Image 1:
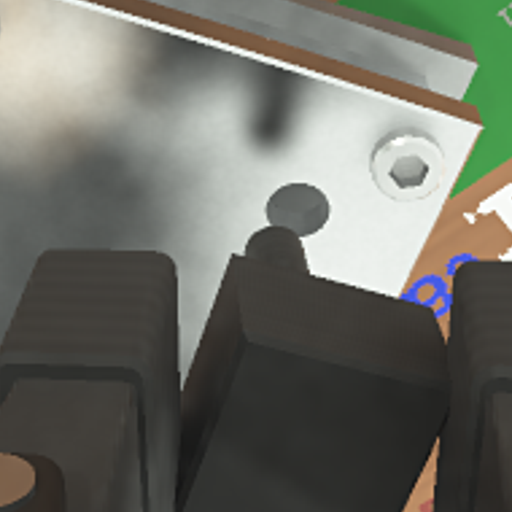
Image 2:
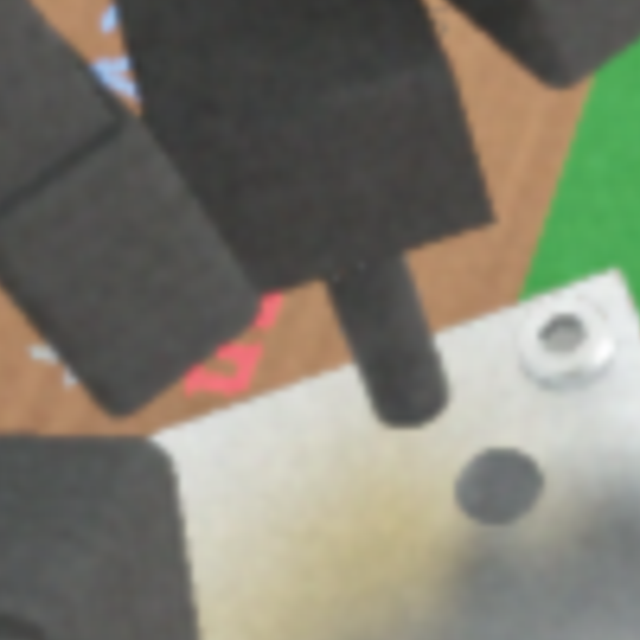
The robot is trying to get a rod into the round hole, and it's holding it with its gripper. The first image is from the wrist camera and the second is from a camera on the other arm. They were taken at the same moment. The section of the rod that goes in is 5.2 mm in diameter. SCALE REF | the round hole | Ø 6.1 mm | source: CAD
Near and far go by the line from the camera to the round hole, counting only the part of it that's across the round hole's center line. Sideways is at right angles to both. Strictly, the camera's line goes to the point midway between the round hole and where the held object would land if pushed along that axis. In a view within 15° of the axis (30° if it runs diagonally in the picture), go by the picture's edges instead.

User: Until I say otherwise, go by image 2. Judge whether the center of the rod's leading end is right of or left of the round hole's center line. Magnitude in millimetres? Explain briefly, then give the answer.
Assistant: Tip at [411, 398], round hole at [498, 485]
Gap along the axis ≈ 11.0 mm
Pushed straight in, it lands at [449, 483]
Its miss has a component of 44.9 px left
Scale that way ≈ 14.92 px/mm
Offset = 44.9 / 14.92 = 3.0 mm
So: left, 3.0 mm

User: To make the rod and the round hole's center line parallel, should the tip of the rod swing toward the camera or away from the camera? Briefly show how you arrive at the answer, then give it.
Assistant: If it were straight, the rod would be seen about 35° from end-on
It's seen about 43° from end-on
Its rear end leans 43 - 35 = 8° away from the camera, so its tip points toward the camera
So: away

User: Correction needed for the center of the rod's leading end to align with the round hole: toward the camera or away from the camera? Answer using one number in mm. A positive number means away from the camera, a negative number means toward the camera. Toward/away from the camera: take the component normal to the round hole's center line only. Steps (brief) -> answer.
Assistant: Image 2: tip at [411, 398], round hole at [498, 485]
Image 1: tip at [274, 252], round hole at [297, 210]
Let g be the gap along the axis, d the offset away from image 2's camera, and s the offset to the right in image 2
s ≈ -3.0 mm
In image 2 it looks 7.1 mm out along the axis: 0.53 g + 0.85 d + 0.02 s = 7.1
In image 1 it looks 3.5 mm out along the axis: 0.52 g - 0.8 d + 0.29 s = 3.5
Solving: g = 10.9 mm, d = 1.6 mm
So: -1.6

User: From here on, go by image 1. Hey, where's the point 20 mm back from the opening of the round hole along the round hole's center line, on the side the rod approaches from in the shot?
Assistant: [304, 337]

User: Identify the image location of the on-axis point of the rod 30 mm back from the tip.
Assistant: [314, 451]

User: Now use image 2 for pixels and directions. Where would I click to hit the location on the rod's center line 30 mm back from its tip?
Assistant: [275, 28]

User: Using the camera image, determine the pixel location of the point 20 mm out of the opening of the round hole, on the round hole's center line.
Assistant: [432, 320]

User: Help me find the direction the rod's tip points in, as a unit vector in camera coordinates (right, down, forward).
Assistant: [0.10, 0.60, 0.80]

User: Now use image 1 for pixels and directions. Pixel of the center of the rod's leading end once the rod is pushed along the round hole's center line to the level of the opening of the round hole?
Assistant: [272, 188]

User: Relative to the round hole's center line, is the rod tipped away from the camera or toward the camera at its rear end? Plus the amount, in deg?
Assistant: toward, 7°

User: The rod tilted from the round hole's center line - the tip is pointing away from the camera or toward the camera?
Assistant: away

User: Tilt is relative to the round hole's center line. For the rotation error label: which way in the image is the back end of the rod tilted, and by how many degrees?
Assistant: Right, 5°

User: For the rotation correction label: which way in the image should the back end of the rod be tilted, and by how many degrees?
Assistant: Left, 5°
